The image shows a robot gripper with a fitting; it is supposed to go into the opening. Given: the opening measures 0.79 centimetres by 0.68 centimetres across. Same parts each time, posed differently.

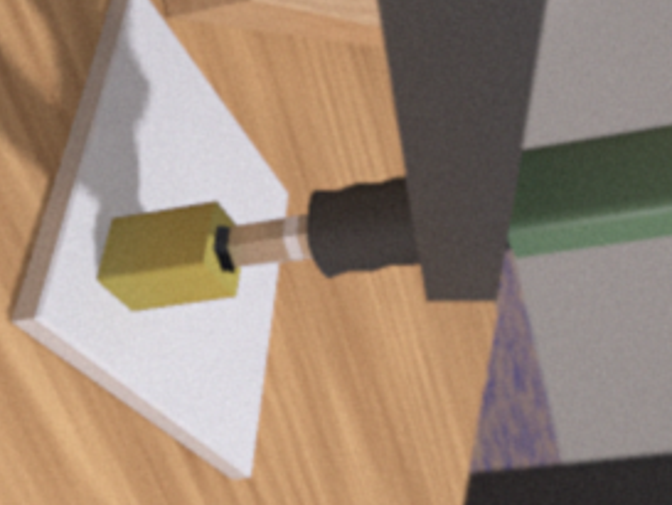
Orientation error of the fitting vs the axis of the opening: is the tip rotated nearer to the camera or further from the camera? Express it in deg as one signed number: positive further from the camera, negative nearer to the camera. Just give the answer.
0.0
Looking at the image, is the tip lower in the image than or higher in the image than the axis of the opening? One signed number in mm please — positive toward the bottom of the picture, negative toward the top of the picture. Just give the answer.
0.0
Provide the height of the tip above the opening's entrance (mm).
1.9

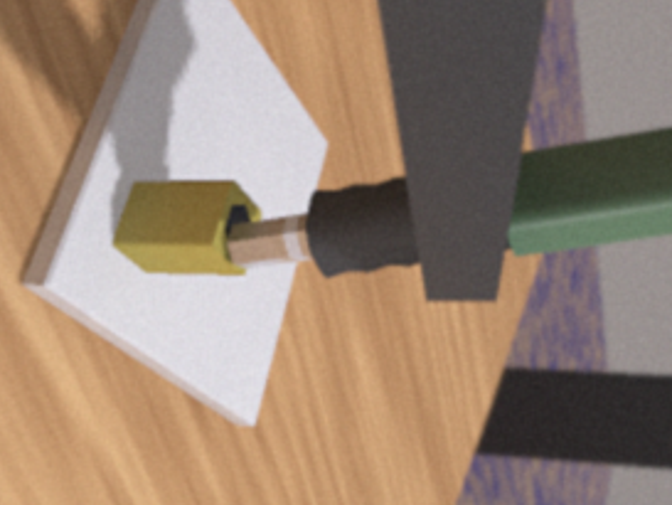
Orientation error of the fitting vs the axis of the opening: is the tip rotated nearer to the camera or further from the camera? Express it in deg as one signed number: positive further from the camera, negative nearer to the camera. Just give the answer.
-4.7
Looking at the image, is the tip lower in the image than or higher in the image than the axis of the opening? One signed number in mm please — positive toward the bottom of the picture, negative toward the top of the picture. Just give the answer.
2.7
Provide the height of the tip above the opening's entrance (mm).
0.7

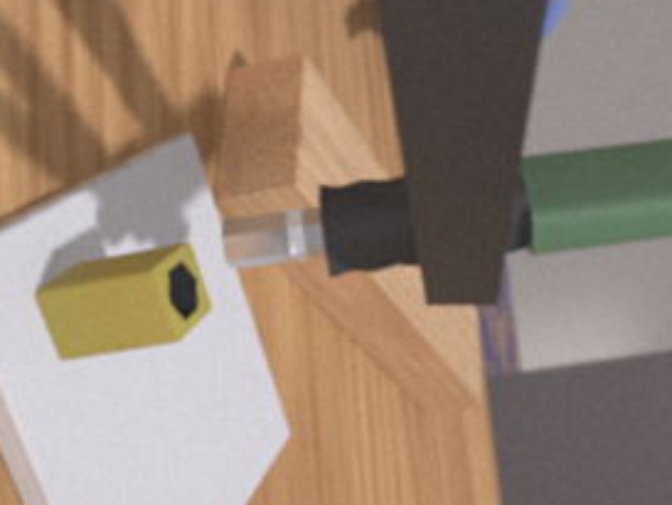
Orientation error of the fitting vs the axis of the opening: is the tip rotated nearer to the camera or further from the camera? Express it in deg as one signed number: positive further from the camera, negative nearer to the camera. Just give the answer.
-18.4
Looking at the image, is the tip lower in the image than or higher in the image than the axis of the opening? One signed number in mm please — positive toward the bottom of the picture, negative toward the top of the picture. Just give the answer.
-4.9
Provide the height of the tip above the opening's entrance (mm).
4.3

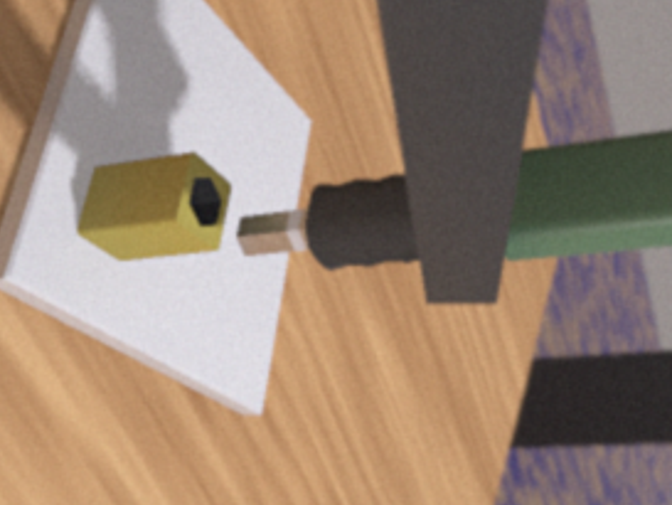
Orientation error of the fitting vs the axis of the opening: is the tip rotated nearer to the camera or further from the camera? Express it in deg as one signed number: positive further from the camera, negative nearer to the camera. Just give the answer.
0.0
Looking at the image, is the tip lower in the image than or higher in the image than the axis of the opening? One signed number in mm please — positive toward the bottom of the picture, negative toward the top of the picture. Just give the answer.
5.6
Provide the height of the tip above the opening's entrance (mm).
0.3

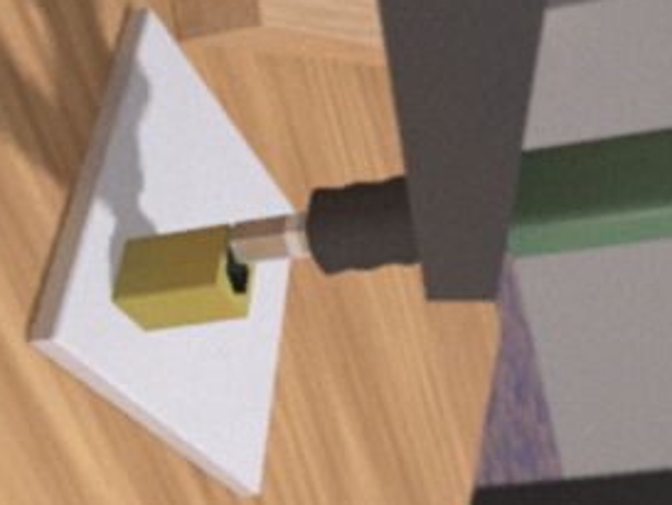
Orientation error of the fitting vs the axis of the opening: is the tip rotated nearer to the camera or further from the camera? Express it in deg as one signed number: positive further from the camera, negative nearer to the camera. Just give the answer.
2.2
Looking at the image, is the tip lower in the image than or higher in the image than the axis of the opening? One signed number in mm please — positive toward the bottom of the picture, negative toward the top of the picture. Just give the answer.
-3.8
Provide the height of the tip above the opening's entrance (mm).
1.8

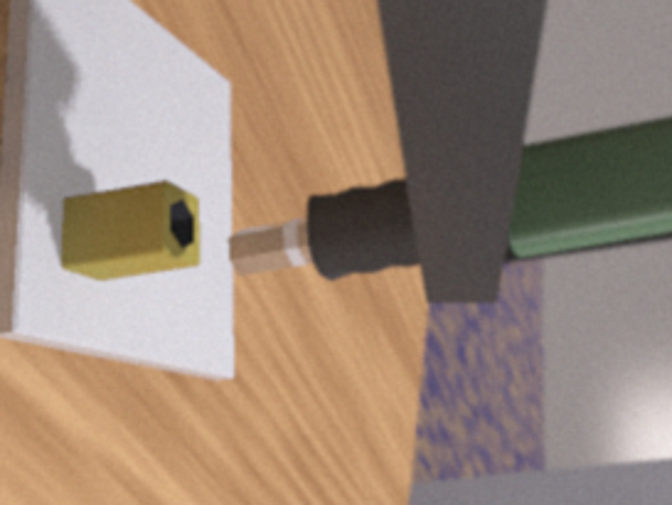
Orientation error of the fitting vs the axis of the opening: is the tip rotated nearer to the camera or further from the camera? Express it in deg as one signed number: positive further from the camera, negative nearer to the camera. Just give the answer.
-0.4
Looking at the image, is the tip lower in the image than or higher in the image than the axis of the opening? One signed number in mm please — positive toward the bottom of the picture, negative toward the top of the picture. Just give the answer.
5.5
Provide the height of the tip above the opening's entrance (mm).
8.9

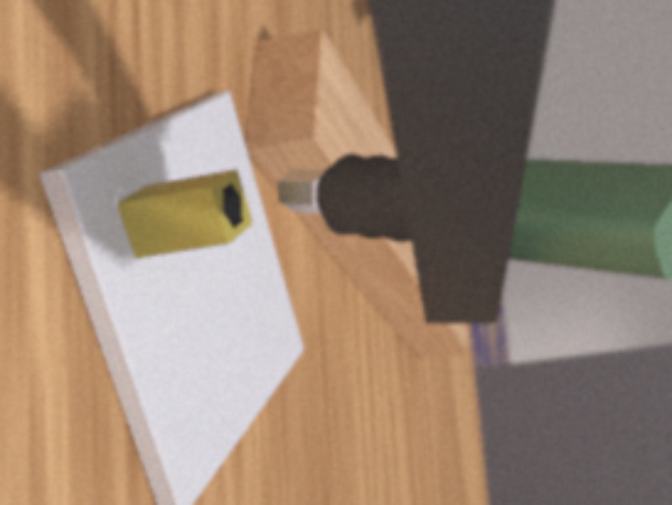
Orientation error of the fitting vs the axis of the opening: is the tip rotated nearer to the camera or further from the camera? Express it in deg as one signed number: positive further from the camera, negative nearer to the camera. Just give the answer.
28.6
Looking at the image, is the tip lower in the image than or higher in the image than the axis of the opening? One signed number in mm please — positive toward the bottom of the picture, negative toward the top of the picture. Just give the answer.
-0.9
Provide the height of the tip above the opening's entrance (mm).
11.1

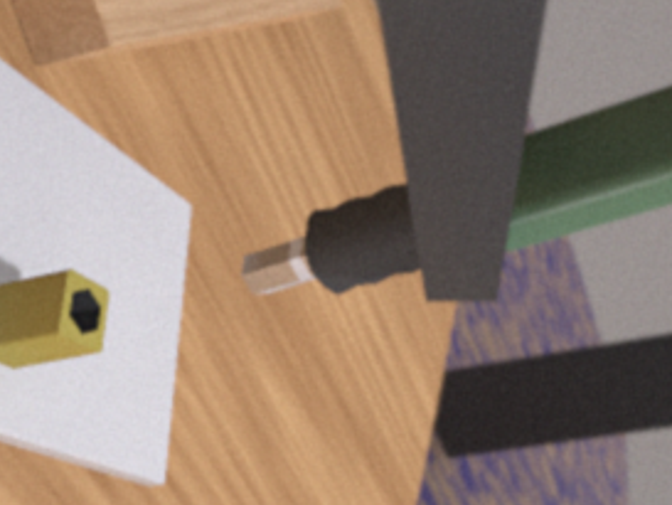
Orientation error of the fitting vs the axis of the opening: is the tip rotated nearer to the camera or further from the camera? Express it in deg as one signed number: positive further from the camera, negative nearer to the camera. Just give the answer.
5.7
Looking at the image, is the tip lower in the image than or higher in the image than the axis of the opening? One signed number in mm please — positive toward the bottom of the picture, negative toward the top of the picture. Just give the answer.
-0.2
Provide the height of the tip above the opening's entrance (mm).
30.0
